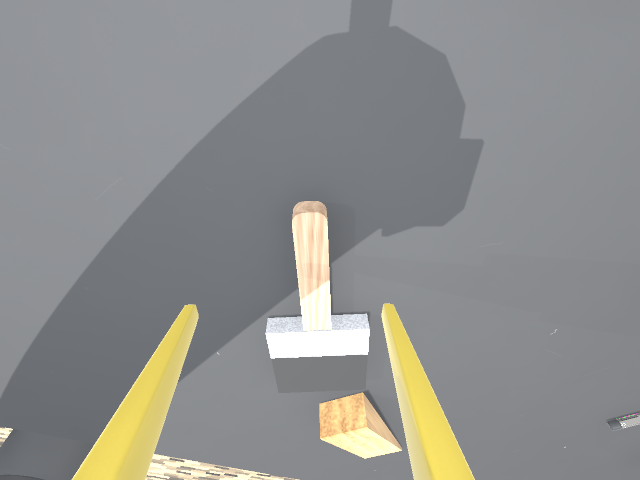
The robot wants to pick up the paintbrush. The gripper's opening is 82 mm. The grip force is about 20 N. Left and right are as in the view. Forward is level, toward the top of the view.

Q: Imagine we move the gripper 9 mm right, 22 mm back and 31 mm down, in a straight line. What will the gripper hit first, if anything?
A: Nothing

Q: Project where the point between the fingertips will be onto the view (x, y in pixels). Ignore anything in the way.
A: (311, 296)

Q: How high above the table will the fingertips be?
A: 19 mm

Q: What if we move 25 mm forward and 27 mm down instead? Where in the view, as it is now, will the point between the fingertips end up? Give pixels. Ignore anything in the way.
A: (290, 230)

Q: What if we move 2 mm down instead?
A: (290, 307)

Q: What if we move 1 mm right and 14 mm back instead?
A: (293, 330)
